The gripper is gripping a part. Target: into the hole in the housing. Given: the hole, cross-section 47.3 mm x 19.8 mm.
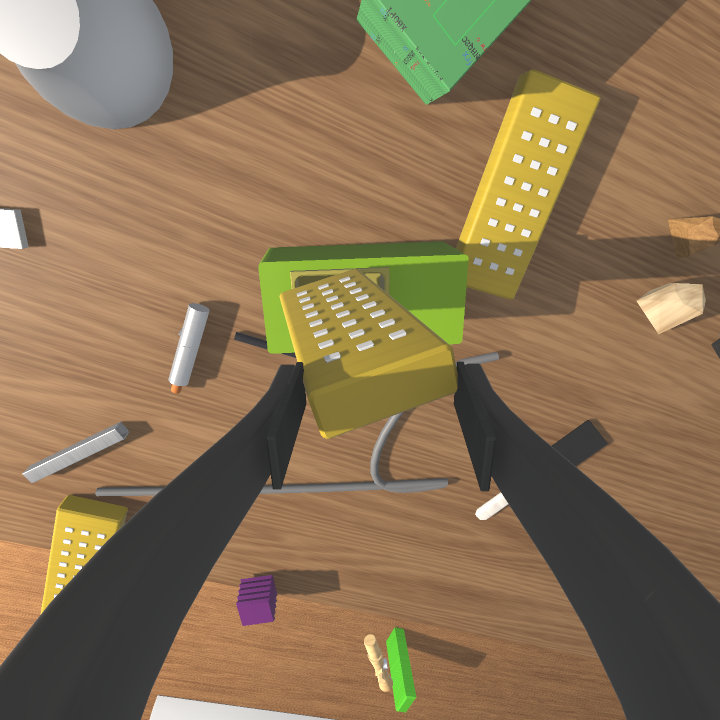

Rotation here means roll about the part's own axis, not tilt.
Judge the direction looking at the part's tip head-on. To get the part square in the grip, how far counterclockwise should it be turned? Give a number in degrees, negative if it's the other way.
14

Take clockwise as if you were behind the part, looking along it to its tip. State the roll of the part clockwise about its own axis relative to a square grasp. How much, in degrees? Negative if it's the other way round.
-14

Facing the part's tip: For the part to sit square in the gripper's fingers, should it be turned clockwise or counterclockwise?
Counterclockwise

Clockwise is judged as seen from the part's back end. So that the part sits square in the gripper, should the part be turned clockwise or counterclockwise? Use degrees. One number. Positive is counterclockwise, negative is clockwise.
-14
